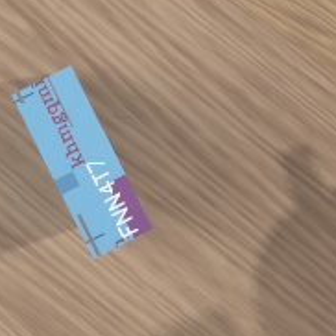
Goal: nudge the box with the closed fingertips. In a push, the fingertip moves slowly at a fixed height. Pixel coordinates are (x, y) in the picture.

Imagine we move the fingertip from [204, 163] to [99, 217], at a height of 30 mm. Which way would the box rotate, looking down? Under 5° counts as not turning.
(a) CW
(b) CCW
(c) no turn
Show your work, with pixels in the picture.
In the picture, it goes mostly left.
The center of mass is at [78, 154].
The push's line passes below the center of mass.
Pushing left, below the center of mass, turns it clockwise.
Answer: a
